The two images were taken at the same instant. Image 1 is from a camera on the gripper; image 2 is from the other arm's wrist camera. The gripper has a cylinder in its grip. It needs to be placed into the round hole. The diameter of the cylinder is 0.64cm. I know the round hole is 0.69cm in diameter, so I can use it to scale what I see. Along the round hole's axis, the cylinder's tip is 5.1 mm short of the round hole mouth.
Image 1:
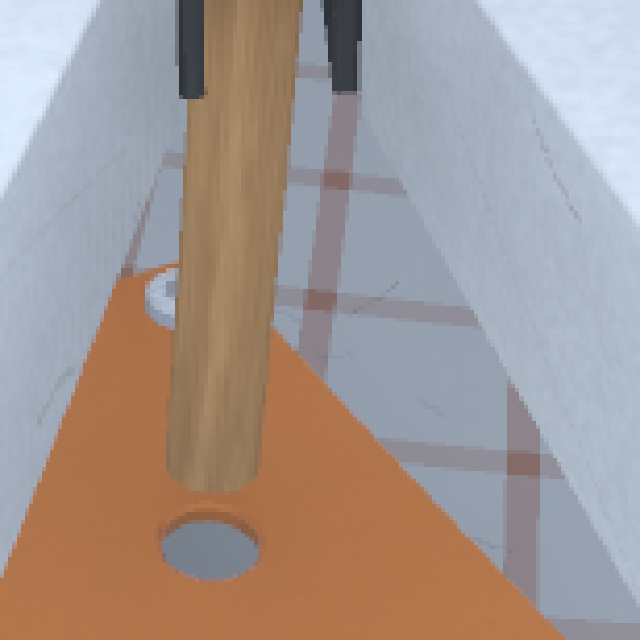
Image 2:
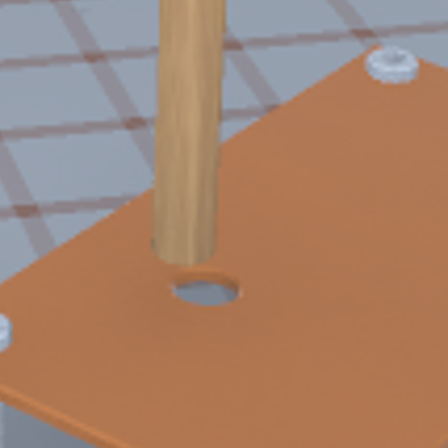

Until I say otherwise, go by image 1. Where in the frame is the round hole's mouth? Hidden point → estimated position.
(210, 540)
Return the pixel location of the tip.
(212, 462)
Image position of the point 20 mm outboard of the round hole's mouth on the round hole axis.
(230, 333)
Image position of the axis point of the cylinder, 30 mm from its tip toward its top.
(240, 111)
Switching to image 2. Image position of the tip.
(183, 248)
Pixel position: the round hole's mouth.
(205, 285)
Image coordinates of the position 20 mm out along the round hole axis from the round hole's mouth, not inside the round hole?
(217, 114)
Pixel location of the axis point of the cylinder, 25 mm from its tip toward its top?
(192, 30)
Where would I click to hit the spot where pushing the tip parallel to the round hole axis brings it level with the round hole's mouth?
(180, 291)
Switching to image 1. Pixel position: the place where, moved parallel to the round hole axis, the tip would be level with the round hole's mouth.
(207, 510)
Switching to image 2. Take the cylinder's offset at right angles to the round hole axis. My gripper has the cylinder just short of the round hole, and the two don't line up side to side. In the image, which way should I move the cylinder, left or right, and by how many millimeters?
Right, 2.5 mm
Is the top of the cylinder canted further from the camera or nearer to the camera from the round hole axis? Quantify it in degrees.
Nearer, 1 deg
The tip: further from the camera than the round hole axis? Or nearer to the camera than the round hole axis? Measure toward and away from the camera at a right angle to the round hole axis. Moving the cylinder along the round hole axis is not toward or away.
Nearer
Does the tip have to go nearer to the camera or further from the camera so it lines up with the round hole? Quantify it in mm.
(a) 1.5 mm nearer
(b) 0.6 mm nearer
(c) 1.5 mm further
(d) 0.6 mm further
c
